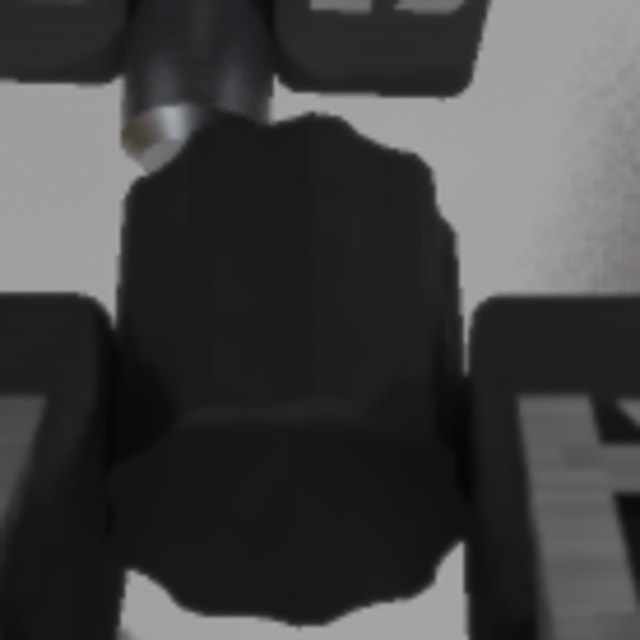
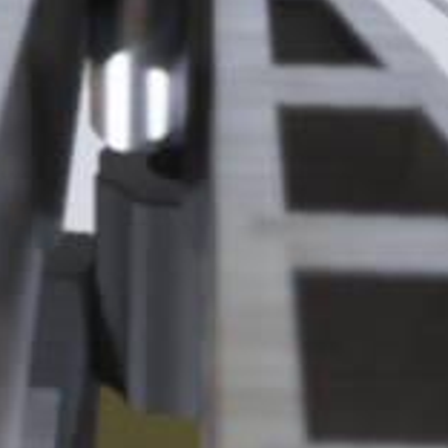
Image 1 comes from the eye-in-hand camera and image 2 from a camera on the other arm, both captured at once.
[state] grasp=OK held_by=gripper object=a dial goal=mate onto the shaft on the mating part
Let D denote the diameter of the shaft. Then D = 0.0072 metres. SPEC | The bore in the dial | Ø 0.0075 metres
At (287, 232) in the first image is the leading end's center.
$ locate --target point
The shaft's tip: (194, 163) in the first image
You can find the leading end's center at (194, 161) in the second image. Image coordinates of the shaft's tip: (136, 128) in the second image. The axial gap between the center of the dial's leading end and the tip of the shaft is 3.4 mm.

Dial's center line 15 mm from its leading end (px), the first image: (288, 485)
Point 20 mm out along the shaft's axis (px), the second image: (135, 313)
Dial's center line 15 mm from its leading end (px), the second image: (190, 339)
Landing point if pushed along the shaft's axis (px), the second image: (196, 128)
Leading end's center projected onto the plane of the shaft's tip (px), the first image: (289, 169)
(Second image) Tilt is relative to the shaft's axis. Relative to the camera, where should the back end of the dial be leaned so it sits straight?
Away from the camera
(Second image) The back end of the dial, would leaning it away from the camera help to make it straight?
Yes
